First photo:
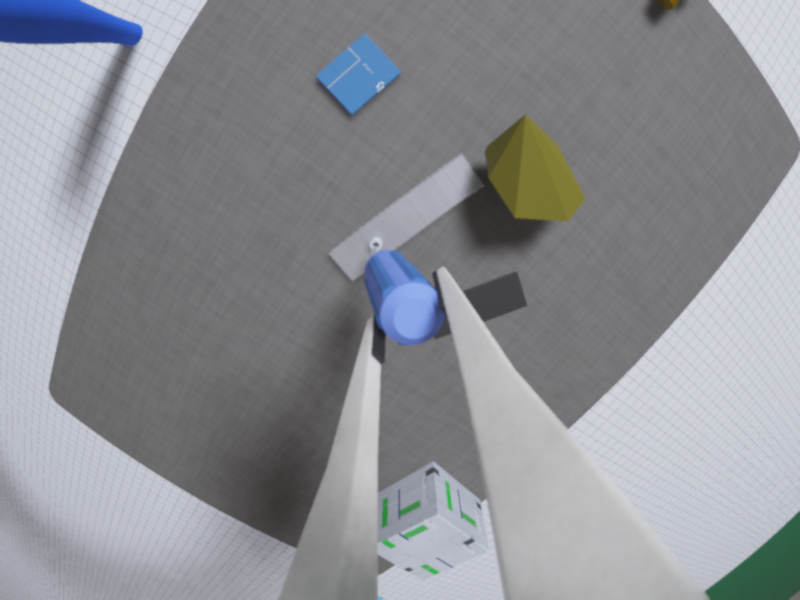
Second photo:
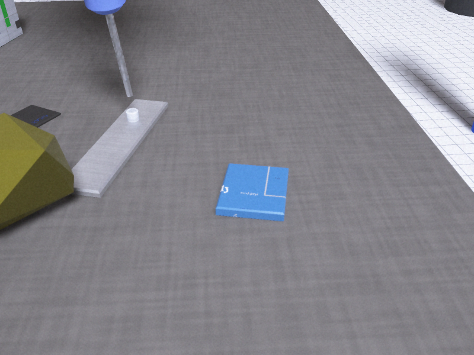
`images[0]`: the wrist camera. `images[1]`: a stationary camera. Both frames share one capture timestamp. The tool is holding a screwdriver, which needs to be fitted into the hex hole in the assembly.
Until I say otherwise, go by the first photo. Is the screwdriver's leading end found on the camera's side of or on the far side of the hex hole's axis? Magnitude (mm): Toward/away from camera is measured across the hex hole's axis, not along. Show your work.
The first photo: leading end at [374, 250], hex hole at [375, 245]
The second photo: leading end at [129, 95], hex hole at [131, 110]
Let g be the gap along the axis, d the offset away from the first photo's camera, and s the offset to the right in the first photo
s ≈ -0.3 mm
In the first photo it looks 2.8 mm out along the axis: 0.29 g + 0.96 d = 2.8
In the second photo it looks 7.5 mm out along the axis: 0.9 g + 0.43 d - 0.12 s = 7.5
Solving: g = 8.1 mm, d = 0.5 mm
Answer: 0.5 mm to the far side

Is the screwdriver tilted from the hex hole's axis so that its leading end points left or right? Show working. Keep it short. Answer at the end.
Leading end at [374, 250]
50 mm back along its center line: [387, 273]
If it were straight, that would be at [367, 290]
The difference has a component of 17.0 px right
At about 2.7 px/mm, that's 17.0 / 2.7 = 6.3 mm
Its tail end leans asin(6.3 / 50) = 7° that way, so its leading end points left
Answer: Left

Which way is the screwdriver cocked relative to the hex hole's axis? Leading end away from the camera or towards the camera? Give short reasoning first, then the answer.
Leading end at [374, 250]
50 mm back along its center line: [387, 273]
If it were straight, that would be at [367, 290]
The difference has a component of 19.7 px towards the camera
At about 2.52 px/mm, that's 19.7 / 2.52 = 7.8 mm
Its tail end leans asin(7.8 / 50) = 9° that way, so its leading end points away from the camera
Answer: Away

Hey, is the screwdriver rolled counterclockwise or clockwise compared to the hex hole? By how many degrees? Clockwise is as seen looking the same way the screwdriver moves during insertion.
Hard to tell from this view: probably between 22° clockwise and 13° counterclockwise. A closer look or another angle would help.
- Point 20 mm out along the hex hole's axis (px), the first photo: [373, 257]
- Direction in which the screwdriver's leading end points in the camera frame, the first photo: [-0.16, -0.27, 0.95]
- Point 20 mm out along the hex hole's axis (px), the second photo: [126, 73]
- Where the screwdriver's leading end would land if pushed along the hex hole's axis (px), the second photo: [132, 110]
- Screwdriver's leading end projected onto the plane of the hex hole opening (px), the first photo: [375, 246]
